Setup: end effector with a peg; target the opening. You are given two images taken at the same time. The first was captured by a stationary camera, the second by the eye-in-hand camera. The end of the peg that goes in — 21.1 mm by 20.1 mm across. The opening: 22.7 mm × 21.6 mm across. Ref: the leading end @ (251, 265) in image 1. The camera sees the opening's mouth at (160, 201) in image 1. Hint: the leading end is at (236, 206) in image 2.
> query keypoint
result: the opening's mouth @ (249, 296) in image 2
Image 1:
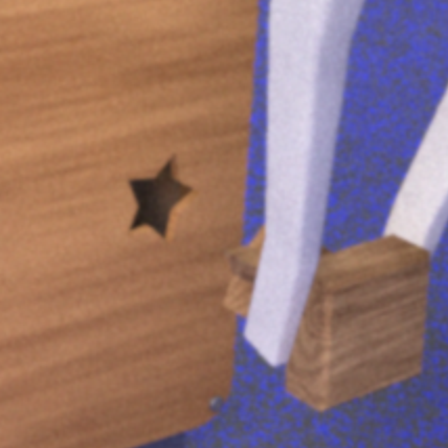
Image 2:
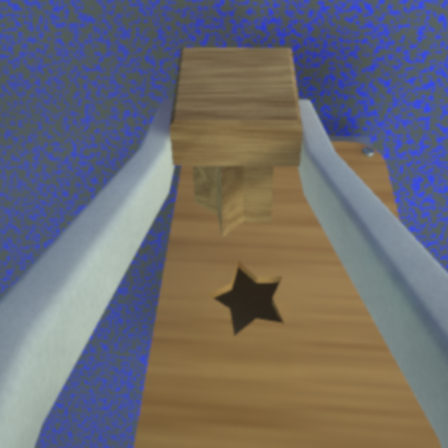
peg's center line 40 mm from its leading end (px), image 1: (370, 329)
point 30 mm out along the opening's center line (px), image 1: (242, 245)
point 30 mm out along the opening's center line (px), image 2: (247, 223)
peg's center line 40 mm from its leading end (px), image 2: (235, 89)
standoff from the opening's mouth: 30 mm
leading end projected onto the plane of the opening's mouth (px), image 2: (238, 278)
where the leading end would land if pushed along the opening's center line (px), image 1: (171, 221)
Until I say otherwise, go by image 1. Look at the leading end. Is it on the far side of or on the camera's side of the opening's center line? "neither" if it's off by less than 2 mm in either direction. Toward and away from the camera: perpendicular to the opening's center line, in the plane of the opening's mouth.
far side
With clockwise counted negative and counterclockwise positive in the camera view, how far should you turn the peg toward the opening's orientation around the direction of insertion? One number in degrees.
-3°
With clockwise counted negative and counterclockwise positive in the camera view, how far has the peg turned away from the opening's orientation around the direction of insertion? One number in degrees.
+3°
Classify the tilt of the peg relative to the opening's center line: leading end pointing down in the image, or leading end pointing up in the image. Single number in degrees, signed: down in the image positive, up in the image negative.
1
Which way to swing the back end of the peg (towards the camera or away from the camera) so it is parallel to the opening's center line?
away
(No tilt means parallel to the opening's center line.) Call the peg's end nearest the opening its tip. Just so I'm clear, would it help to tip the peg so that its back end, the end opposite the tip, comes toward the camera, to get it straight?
No
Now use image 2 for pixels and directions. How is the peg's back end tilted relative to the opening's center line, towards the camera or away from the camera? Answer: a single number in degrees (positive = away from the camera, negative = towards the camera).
-1
